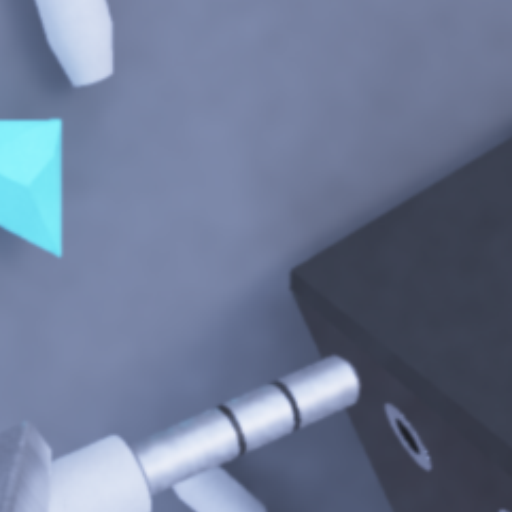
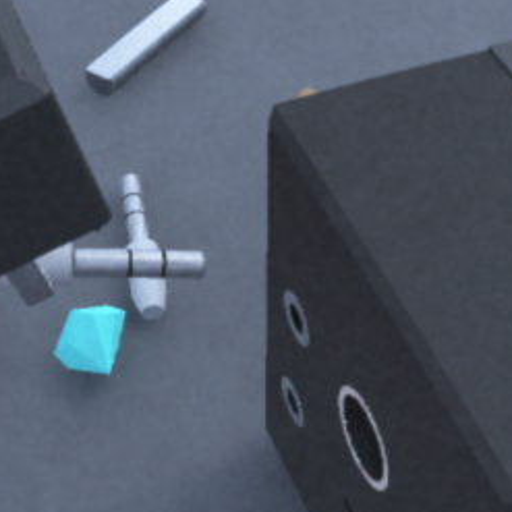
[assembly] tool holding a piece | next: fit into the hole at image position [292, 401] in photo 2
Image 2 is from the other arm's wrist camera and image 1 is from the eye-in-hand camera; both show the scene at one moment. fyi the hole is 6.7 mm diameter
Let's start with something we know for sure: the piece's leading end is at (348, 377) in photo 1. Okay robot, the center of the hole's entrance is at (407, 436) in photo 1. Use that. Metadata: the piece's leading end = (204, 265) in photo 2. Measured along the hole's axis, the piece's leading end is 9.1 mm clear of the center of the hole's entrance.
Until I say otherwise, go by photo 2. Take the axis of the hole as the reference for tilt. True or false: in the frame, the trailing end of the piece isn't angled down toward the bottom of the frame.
True

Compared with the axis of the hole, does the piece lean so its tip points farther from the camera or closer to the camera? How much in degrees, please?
Farther, 1°

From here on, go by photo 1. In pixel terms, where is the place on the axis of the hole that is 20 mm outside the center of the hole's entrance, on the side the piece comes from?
(294, 500)

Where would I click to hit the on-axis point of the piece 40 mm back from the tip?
(51, 510)

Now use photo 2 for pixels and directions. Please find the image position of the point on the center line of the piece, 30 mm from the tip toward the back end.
(70, 262)

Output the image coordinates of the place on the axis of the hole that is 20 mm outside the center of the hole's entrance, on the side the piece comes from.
(210, 431)

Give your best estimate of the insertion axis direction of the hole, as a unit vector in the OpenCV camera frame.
[0.92, -0.34, 0.19]

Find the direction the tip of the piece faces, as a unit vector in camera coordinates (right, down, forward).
[0.97, -0.01, 0.23]

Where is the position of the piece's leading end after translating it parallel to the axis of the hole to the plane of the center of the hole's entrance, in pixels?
(241, 253)

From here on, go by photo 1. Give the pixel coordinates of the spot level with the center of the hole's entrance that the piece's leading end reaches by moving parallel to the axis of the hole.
(415, 338)

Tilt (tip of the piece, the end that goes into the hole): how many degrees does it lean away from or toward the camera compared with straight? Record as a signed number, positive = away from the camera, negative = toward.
19°

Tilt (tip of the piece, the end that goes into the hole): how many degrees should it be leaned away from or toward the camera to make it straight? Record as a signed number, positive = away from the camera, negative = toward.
-19°
